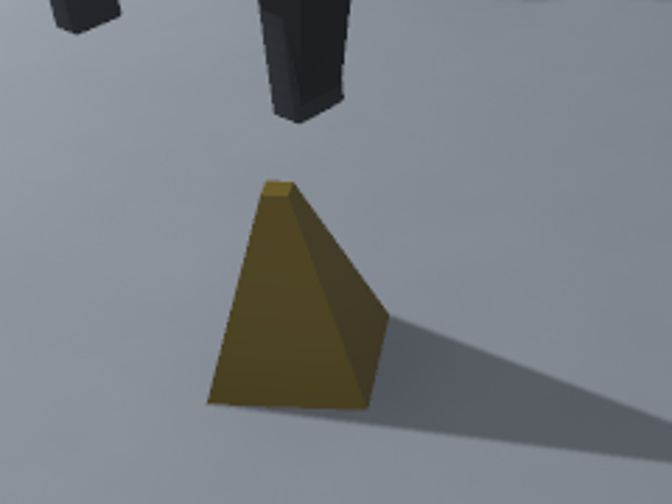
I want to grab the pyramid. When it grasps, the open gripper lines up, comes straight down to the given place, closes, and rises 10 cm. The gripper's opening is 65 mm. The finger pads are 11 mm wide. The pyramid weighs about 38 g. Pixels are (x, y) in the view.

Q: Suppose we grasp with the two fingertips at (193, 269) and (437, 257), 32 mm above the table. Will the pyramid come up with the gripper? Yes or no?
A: Yes
